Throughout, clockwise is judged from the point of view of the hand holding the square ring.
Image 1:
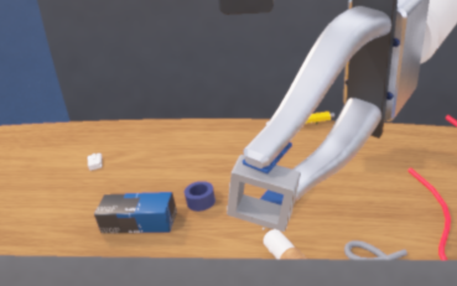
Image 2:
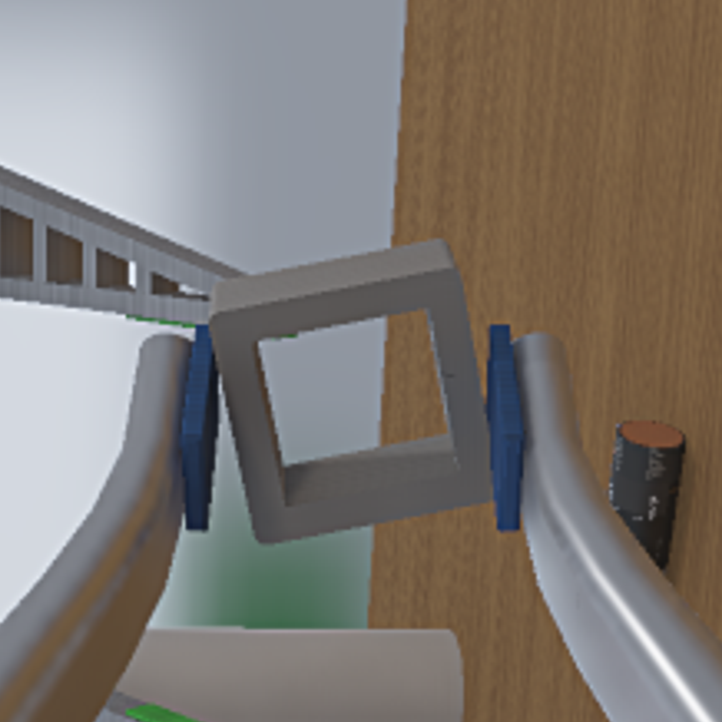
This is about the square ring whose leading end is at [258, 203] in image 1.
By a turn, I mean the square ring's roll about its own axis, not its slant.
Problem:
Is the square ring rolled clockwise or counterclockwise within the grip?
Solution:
counterclockwise
